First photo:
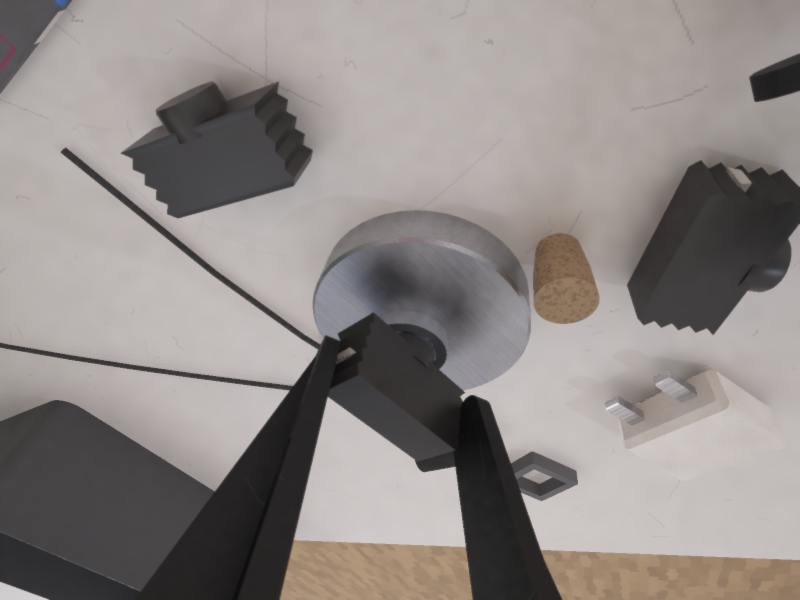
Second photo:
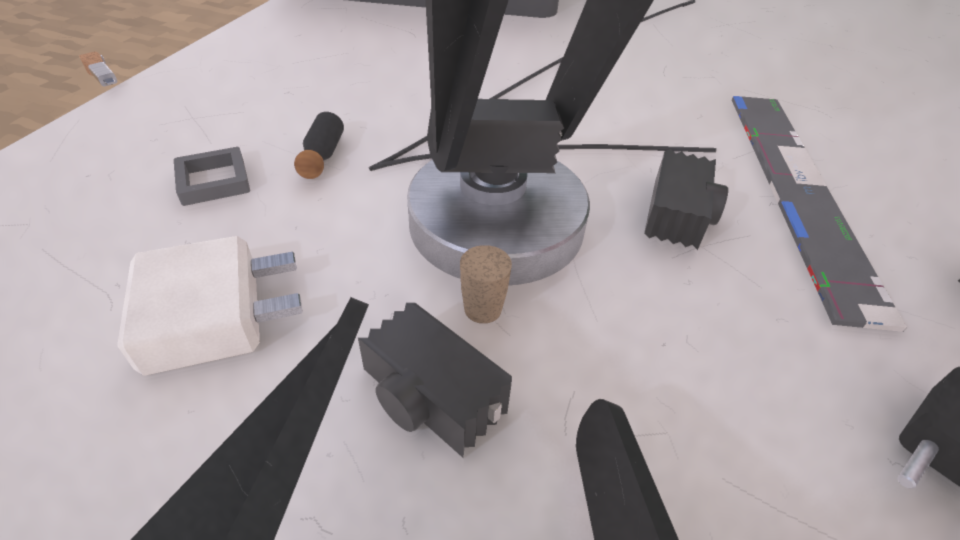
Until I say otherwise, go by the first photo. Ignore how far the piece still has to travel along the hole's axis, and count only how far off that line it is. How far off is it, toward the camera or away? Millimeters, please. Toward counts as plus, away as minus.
+1.0 mm

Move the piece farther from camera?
Yes
